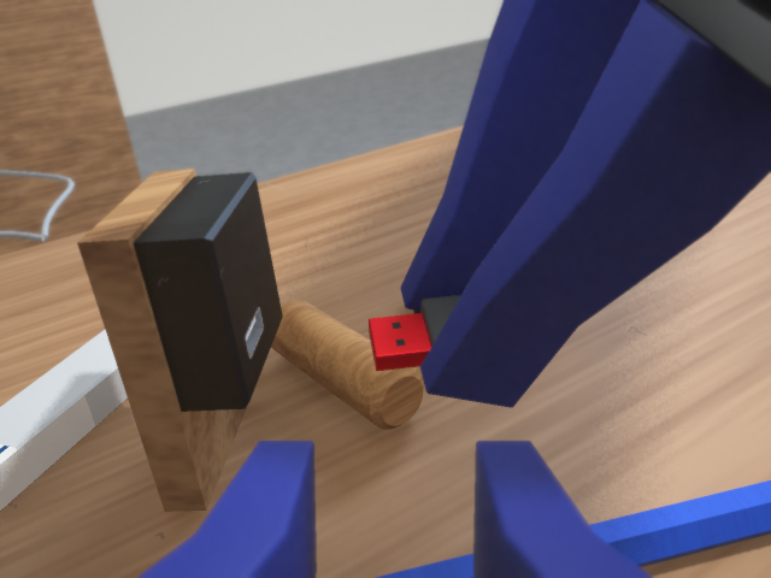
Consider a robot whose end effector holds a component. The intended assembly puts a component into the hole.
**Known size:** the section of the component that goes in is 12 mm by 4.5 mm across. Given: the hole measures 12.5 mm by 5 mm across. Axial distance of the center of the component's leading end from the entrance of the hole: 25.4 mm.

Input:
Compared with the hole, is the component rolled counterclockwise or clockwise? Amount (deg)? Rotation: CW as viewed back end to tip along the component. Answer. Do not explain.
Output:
13 degrees counterclockwise
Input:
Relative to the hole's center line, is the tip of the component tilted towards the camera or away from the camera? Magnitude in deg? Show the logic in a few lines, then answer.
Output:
If it were straight, the component would be seen about 82° from end-on
It's seen about 94° from end-on
Its back end leans 94 - 82 = 12° away from the camera, so its tip points towards the camera
Answer: 12 degrees towards
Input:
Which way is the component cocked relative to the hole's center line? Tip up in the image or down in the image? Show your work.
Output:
Tip at [372, 344]
10 mm back along its center line: [418, 339]
If it were straight, that would be at [418, 342]
The difference has a component of 2.6 px up in the image
At about 4.71 px/mm, that's 2.6 / 4.71 = 0.6 mm
Its back end leans asin(0.6 / 10) = 3° that way, so its tip points down in the image
Answer: down
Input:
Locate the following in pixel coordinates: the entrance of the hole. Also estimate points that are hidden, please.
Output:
[254, 332]
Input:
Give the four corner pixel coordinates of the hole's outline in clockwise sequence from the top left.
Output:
[258, 307], [263, 327], [249, 358], [245, 337]
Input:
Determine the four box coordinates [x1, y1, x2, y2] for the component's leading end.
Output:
[368, 317, 375, 372]
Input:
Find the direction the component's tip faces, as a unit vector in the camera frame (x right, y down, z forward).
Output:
[-0.99, 0.10, -0.12]
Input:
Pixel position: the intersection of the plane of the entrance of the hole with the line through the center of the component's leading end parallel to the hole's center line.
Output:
[255, 350]
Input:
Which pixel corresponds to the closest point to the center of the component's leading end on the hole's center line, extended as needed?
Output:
[370, 326]
